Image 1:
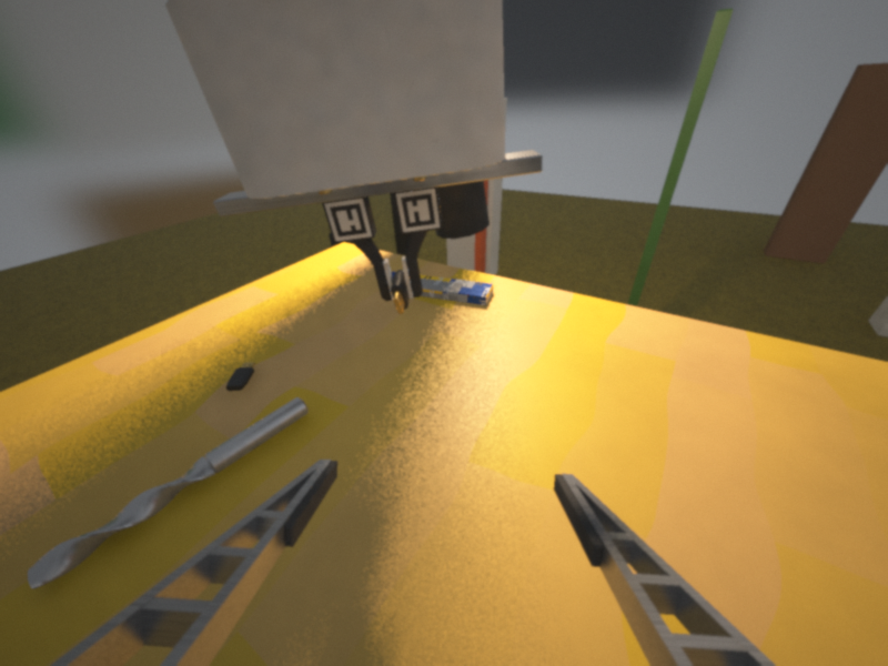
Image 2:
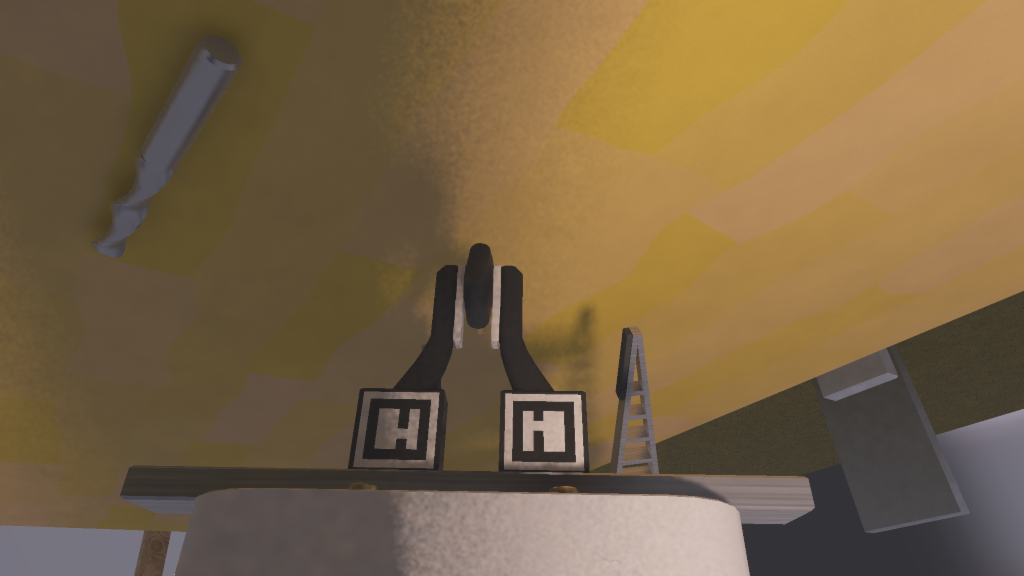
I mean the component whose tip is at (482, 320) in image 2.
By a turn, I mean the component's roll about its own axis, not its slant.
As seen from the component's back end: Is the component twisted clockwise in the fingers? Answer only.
Yes

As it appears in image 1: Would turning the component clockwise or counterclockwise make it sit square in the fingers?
Clockwise

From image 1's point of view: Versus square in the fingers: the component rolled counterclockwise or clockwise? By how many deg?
8 degrees counterclockwise

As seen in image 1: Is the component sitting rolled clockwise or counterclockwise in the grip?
Counterclockwise
